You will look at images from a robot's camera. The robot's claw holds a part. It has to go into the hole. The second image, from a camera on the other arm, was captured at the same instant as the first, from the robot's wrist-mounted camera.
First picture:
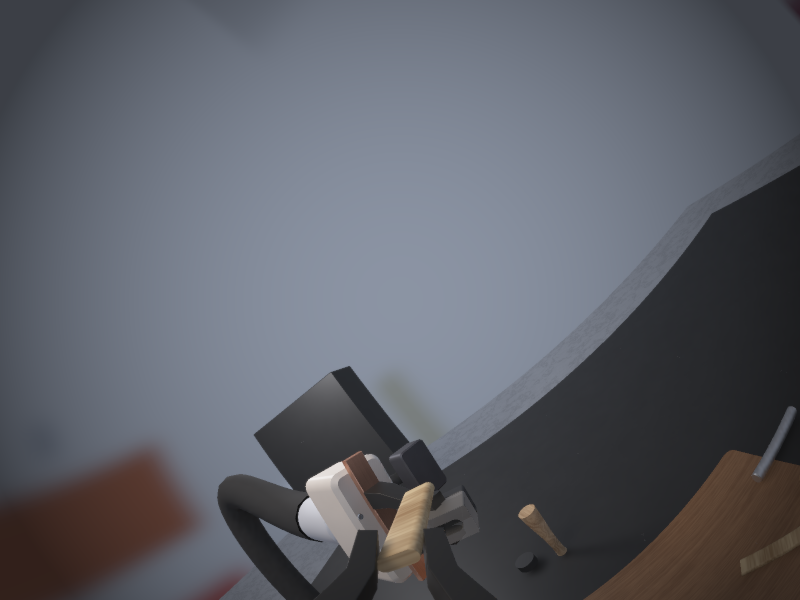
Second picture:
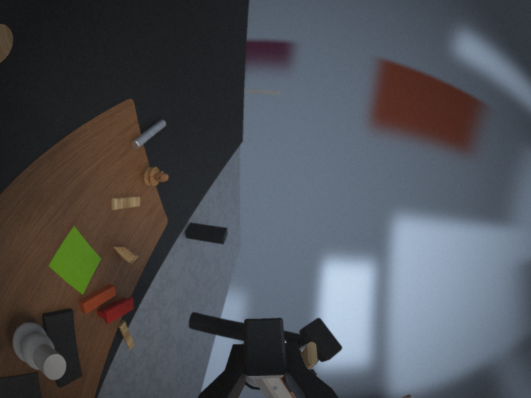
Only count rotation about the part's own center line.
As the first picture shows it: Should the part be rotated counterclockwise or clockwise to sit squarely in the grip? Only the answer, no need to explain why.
clockwise
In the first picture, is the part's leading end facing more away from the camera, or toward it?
away
